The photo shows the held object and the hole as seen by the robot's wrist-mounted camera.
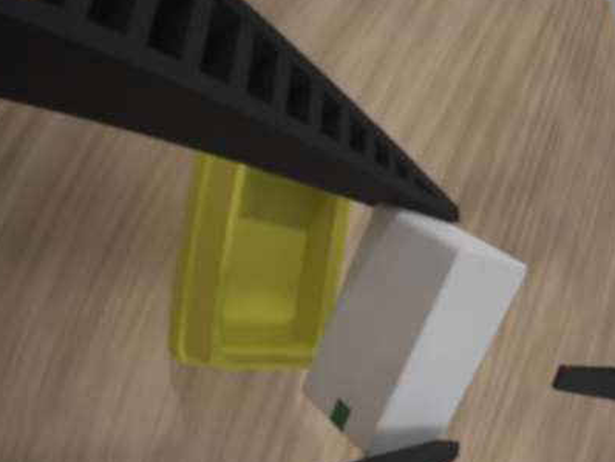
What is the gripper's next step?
Swing the held object's back end 21° up in the image, pivoting on its leading end. Move the held object 9.5 mm up in the image and 9.6 mm towards the camera. Then slide it straight in.
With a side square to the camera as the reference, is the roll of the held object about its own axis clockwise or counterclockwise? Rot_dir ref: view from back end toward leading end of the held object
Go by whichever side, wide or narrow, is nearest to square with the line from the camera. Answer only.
Counterclockwise
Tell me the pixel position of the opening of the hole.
x=287, y=256
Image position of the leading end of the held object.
x=375, y=305
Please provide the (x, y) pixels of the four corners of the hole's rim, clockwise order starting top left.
x=256, y=142, x=347, y=174, x=319, y=356, x=222, y=355
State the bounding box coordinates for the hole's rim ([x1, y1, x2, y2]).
[222, 142, 347, 356]
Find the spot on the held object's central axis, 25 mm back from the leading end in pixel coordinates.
x=448, y=358
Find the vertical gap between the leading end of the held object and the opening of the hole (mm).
25.8 mm
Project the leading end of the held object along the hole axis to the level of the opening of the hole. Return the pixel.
x=310, y=294
